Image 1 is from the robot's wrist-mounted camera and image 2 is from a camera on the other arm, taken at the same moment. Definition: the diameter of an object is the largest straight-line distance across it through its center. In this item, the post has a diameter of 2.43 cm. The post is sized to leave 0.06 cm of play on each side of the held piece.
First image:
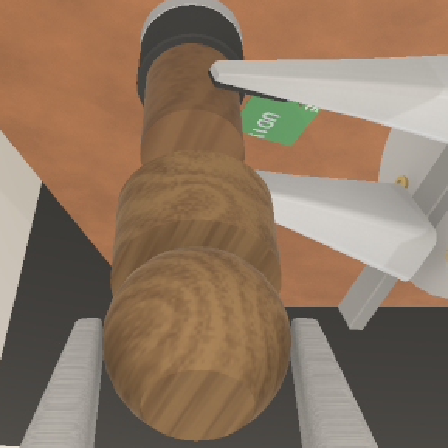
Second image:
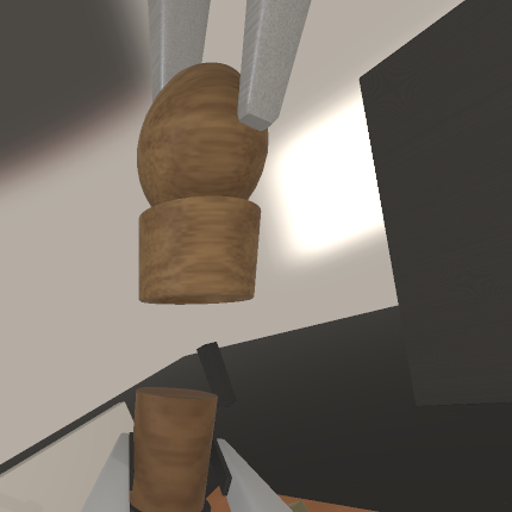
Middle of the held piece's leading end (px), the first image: (194, 211)
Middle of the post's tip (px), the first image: (192, 155)
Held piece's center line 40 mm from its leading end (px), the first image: (197, 365)
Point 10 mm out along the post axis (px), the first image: (192, 179)
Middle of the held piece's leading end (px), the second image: (194, 300)
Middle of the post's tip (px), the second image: (176, 392)
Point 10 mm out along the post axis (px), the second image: (180, 358)
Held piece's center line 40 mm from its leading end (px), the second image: (201, 132)
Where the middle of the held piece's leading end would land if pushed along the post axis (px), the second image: (185, 392)
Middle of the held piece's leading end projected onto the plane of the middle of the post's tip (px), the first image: (194, 145)
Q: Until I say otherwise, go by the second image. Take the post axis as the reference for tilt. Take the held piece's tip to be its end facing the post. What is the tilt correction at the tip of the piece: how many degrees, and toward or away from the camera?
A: 3° toward the camera
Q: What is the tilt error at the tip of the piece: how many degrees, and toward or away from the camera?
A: 3° away from the camera
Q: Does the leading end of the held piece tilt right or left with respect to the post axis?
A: Right
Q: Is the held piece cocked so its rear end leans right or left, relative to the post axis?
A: Left
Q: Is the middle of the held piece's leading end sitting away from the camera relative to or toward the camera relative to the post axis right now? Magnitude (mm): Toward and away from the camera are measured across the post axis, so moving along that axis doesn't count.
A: Away, 1.2 mm
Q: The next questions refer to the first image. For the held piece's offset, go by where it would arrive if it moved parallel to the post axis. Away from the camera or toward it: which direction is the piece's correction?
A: Away from the camera.
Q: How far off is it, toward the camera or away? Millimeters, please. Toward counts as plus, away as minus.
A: +2.7 mm
